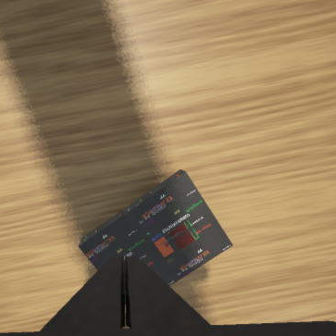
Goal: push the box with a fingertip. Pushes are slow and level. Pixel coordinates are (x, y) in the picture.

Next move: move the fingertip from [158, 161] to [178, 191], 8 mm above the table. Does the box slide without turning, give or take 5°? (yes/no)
no
